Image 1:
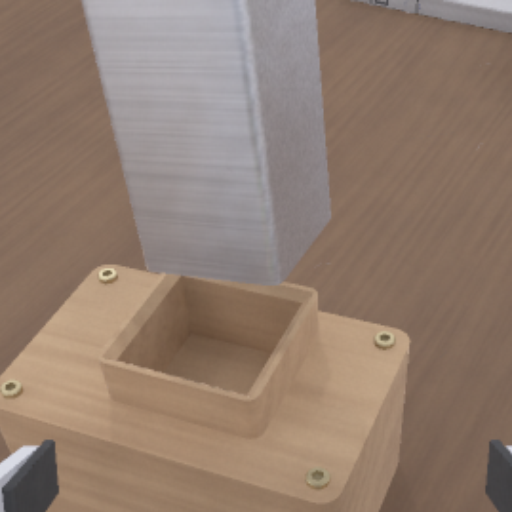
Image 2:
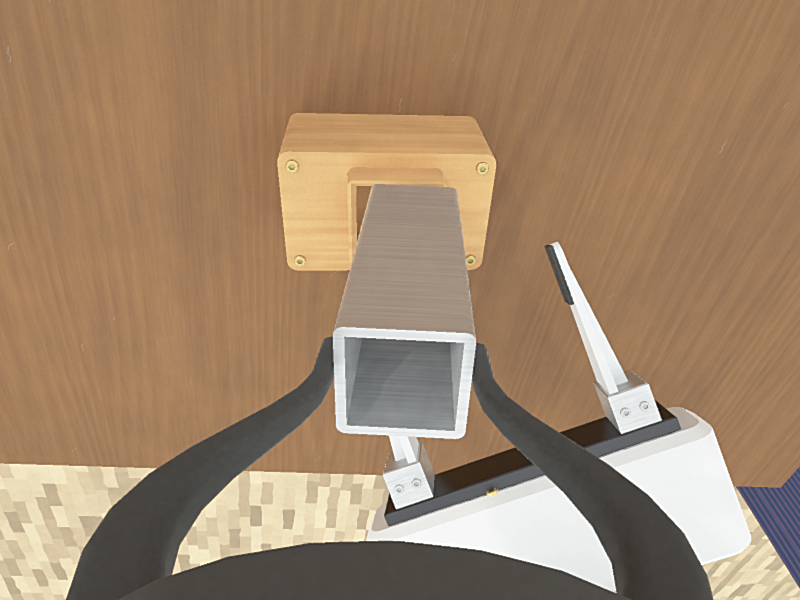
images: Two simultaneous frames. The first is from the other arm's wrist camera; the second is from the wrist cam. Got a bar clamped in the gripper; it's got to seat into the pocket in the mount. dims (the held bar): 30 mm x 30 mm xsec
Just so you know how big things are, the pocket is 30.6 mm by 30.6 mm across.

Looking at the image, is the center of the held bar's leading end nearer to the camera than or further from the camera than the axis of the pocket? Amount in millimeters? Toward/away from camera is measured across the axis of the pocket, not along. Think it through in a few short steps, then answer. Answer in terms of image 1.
Image 1: tip at (240, 241), pocket at (210, 323)
Image 2: tip at (412, 225), pocket at (396, 224)
Let g be the gap along the axis, d the offset away from image 1's camera, and s the offset to the right in image 1
s ≈ 8.5 mm
In image 1 it looks 15.7 mm out along the axis: 0.76 g + 0.65 d - 0.02 s = 15.7
In image 2 it looks 1.0 mm out along the axis: 0.5 g - 0.8 d - 0.32 s = 1.0
Solving: g = 16.2 mm, d = 5.5 mm
Answer: 5.5 mm further
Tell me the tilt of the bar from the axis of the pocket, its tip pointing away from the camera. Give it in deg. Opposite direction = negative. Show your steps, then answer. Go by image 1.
If it were straight, the bar would be seen about 55° from end-on
It's seen about 63° from end-on
Its rear end leans 63 - 55 = 8° further from the camera, so its tip points nearer to the camera
Answer: -8
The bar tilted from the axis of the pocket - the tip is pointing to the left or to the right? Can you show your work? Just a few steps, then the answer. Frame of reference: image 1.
Tip at (240, 241)
30 mm back along its center line: (217, 91)
If it were straight, that would be at (226, 100)
The difference has a component of 7.6 px to the left
At about 5.54 px/mm, that's 7.6 / 5.54 = 1.4 mm
Its rear end leans asin(1.4 / 30) = 3° that way, so its tip points to the right
Answer: right
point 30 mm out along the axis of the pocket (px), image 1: (192, 202)
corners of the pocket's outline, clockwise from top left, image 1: (179, 268), (302, 295), (246, 388), (114, 353)
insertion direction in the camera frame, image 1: [0.06, 0.64, 0.76]
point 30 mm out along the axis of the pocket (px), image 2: (400, 267)
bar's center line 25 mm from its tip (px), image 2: (410, 257)
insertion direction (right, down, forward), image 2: [-0.07, -0.59, 0.81]
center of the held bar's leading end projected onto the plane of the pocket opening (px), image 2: (409, 204)
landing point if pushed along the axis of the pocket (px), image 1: (247, 303)
